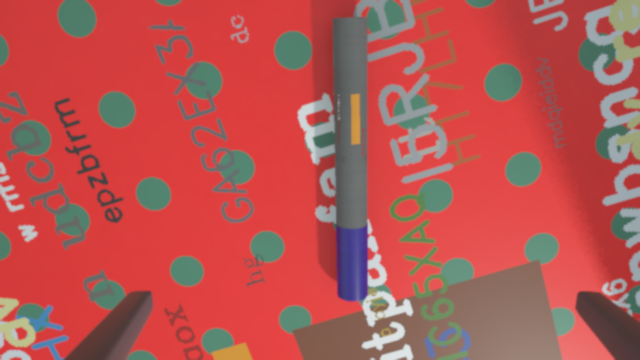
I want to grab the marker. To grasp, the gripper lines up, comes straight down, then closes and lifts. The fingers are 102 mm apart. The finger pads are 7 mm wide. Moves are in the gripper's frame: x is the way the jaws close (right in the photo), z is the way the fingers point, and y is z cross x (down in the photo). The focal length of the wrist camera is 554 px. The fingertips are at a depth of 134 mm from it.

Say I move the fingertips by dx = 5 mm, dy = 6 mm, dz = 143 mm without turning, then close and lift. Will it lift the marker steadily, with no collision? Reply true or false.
true
